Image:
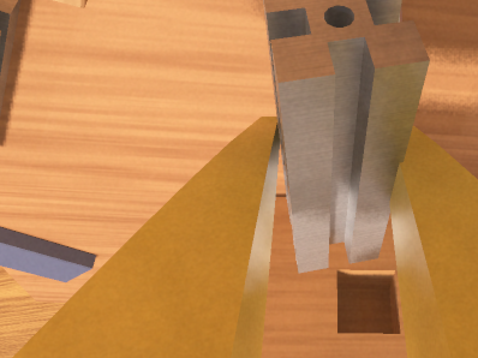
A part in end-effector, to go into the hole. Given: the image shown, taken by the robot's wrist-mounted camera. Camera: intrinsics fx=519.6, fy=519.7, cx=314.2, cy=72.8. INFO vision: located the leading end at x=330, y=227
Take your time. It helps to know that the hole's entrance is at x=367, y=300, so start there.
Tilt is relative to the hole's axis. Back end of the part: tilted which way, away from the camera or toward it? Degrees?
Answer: Toward the camera, 2.2°
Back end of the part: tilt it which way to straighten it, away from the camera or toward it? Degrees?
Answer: Away from the camera, 2.2°
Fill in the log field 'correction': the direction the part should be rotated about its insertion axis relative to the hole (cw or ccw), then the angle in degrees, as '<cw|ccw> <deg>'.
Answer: cw 11.0
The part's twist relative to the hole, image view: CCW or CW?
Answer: CCW
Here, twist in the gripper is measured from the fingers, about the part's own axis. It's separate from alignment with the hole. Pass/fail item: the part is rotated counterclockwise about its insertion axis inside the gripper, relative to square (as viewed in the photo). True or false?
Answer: True
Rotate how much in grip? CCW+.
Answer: -11.0°
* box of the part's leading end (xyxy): [286, 185, 378, 273]
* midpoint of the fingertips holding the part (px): x=331, y=128
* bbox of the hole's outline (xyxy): [336, 269, 400, 333]
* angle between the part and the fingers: 67.6°
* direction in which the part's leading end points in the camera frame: [0.01, 0.62, 0.79]
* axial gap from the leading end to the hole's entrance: 56.6 mm
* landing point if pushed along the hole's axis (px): x=327, y=296
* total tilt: 2.2°
